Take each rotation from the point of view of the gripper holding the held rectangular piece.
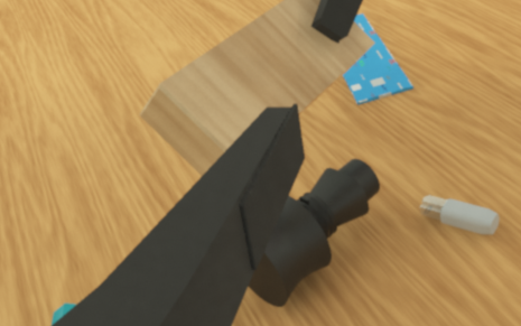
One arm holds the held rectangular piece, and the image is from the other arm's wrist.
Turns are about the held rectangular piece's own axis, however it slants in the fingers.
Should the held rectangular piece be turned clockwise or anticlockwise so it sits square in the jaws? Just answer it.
anticlockwise

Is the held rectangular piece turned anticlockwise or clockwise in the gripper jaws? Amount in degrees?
clockwise, 11 degrees
